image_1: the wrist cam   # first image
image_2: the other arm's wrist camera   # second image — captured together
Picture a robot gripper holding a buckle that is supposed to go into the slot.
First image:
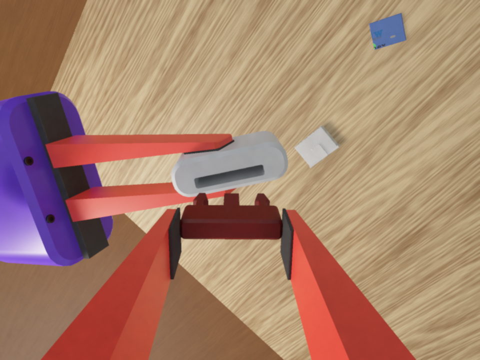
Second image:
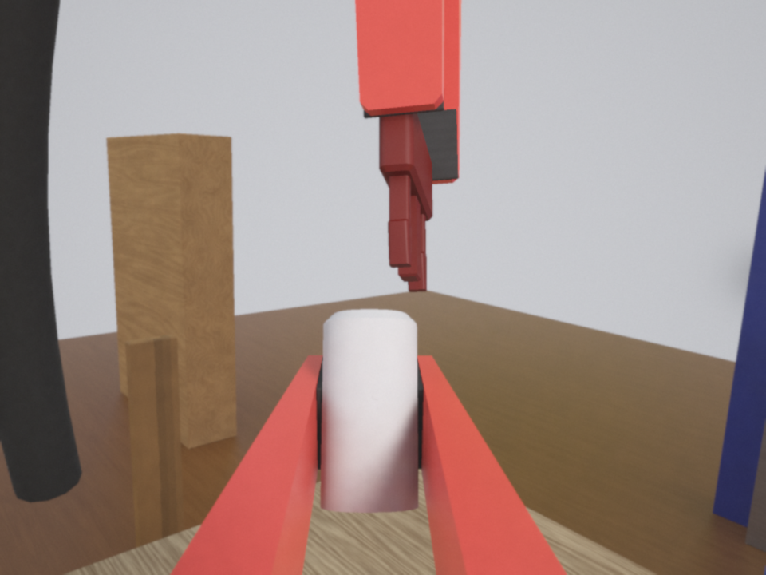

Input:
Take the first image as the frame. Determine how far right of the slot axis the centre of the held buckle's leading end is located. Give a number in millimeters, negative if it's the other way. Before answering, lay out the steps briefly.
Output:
Leading end at (231, 197), slot at (229, 176)
Gap along the axis ≈ 11.0 mm
Pushed straight in, it lands at (231, 189)
Its miss has a component of 2.5 px right
Scale that way ≈ 2.3 px/mm
Offset = 2.5 / 2.3 = 1.1 mm
Answer: 1.1
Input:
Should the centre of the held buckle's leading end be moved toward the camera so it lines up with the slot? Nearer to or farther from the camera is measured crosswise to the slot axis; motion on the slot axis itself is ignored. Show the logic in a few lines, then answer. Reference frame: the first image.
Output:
The first image: leading end at (231, 197), slot at (229, 176)
The second image: leading end at (409, 279), slot at (381, 329)
Let g be the gap along the axis, d the offset away from the first image's camera, and s the offset to the right in the first image
s ≈ 1.1 mm
In the first image it looks 8.6 mm out along the axis: 0.26 g + 0.96 d - 0.01 s = 8.6
In the second image it looks 10.9 mm out along the axis: 0.99 g + 0.03 d - 0.15 s = 10.9
Solving: g = 11.0 mm, d = 6.0 mm
Answer: yes
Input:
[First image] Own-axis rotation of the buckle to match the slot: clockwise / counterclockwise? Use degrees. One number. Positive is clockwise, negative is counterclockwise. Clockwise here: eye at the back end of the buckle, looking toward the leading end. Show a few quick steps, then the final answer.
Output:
Across its leading end, its midline runs from (198, 197) to (264, 198)
Matched to the slot, that would run from (199, 204) to (263, 191)
So it's rolled about 13° clockwise
Answer: -13
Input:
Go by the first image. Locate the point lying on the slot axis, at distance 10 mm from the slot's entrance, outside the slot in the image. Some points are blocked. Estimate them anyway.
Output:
(229, 183)
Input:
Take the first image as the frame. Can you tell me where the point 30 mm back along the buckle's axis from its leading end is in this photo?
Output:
(231, 225)
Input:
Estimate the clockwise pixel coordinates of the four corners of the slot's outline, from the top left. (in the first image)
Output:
(193, 178), (263, 164), (265, 174), (196, 189)
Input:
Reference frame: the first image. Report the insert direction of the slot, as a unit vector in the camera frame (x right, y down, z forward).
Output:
[-0.02, -0.29, 0.96]
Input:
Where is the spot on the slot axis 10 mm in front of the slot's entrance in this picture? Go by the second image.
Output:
(381, 283)
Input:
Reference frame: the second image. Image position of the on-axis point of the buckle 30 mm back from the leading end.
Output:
(408, 150)
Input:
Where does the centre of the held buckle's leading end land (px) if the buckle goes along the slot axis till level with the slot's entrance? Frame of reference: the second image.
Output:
(410, 329)
